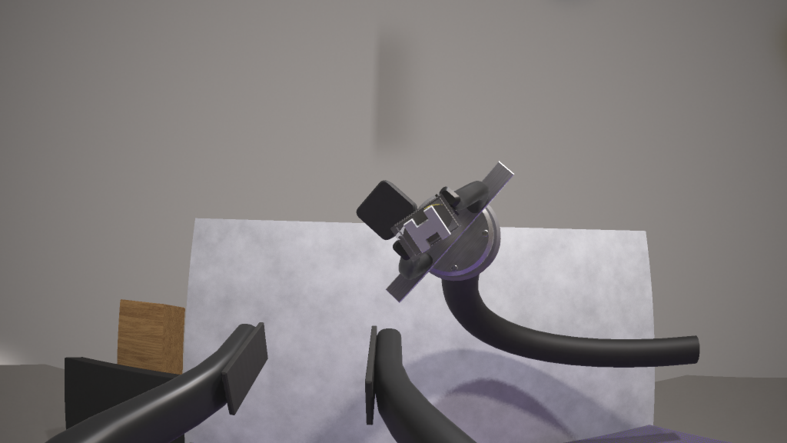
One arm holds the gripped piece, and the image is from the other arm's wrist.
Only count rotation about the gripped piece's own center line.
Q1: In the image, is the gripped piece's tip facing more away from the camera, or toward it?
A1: toward
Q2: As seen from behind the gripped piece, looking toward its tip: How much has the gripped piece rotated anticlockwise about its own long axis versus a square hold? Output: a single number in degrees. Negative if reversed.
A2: 15
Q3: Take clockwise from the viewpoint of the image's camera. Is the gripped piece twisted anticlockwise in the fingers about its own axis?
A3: no
